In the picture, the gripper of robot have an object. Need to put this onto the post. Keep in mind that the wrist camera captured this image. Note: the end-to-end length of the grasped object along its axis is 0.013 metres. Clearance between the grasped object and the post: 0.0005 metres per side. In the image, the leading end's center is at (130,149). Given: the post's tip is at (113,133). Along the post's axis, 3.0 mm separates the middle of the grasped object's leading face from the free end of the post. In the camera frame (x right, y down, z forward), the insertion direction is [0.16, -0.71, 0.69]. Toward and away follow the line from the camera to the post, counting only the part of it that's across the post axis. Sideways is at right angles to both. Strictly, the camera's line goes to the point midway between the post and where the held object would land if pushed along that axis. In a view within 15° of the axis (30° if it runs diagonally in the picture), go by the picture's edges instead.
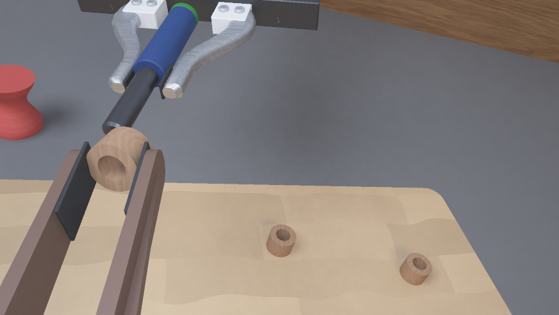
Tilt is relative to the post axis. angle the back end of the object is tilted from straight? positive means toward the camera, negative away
+11°

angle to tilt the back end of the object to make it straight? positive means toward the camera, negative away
-11°

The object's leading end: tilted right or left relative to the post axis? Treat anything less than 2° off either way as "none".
Right
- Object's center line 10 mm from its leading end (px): (116,163)
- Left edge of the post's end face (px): (103,128)
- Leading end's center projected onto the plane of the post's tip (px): (133,143)
